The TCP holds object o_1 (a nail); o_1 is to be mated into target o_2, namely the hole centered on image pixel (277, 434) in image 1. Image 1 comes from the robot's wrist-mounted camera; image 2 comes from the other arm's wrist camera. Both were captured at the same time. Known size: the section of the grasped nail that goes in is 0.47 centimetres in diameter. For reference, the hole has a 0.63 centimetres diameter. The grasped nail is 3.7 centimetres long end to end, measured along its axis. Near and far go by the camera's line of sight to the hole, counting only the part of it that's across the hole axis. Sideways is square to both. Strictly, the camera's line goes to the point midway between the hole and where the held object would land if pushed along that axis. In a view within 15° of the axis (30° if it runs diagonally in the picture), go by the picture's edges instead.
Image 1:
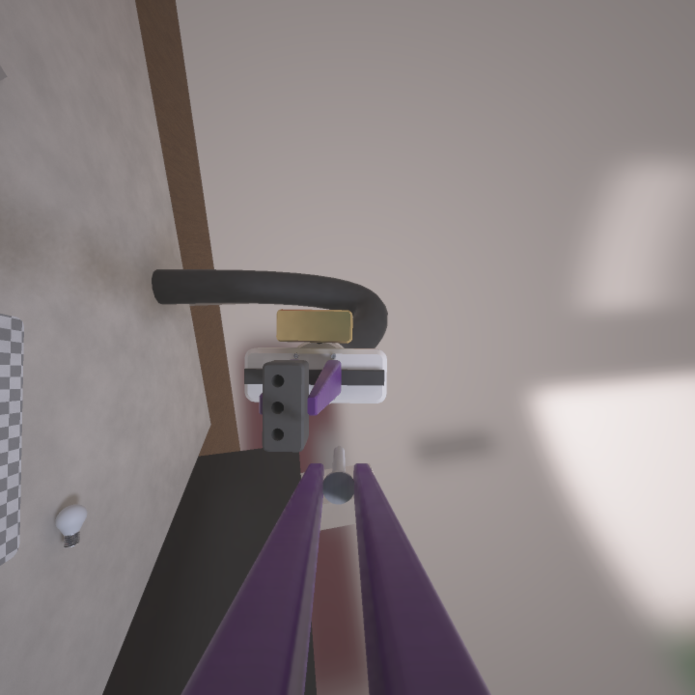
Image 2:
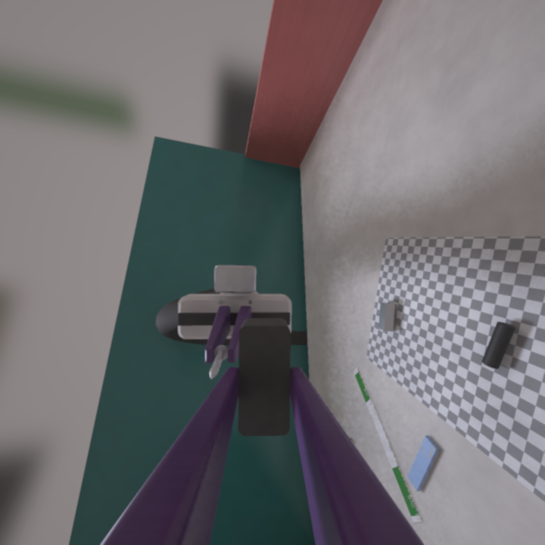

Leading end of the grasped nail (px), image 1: (339, 446)
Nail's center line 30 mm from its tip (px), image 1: (338, 477)
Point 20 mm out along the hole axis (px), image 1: (265, 450)
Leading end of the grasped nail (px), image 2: (211, 378)
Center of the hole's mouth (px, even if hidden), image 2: (269, 392)
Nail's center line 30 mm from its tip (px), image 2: (220, 356)
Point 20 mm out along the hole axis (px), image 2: (268, 373)
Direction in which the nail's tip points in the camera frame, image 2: [0.07, 0.02, -1.00]
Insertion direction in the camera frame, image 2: [0.03, -0.01, -1.00]
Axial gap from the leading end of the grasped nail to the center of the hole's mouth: 14 mm
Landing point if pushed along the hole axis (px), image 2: (204, 392)
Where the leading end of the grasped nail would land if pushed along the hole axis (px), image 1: (340, 435)
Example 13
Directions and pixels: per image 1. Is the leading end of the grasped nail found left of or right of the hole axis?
Right
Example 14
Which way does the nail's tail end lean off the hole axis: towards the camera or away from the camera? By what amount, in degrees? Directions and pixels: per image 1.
Towards, 2.0°
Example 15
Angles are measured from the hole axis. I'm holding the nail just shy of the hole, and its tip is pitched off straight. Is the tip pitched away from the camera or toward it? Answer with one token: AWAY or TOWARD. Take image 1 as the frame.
AWAY
